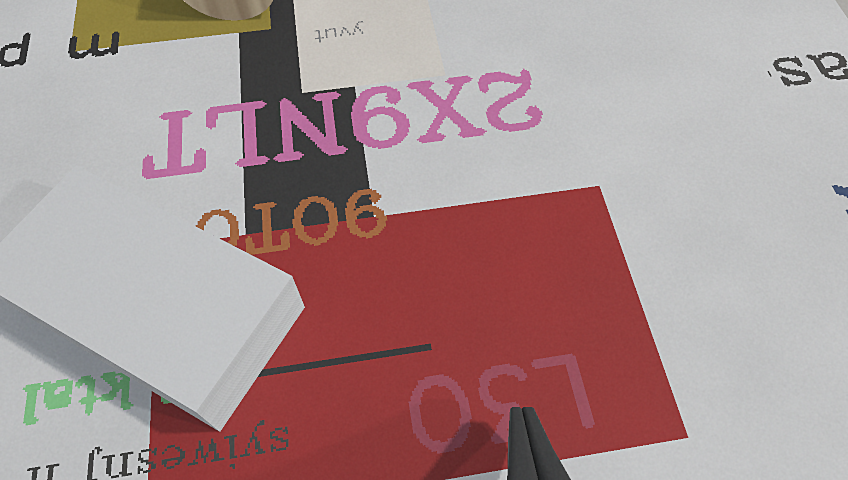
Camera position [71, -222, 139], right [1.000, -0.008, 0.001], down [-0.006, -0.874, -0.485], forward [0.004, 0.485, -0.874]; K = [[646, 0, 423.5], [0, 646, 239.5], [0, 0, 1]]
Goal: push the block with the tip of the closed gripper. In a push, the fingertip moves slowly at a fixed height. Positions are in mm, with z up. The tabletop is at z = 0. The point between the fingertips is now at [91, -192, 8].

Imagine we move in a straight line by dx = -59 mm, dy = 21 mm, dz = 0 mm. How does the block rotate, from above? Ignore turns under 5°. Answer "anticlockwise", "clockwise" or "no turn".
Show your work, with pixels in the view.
The push goes from [520, 421] to [239, 324].
In the view, it goes mostly left.
The center of mass is at [144, 292].
The push's line passes through the center of mass.
Pushing left, through the center of mass, slides it with almost no turn.
Answer: no turn
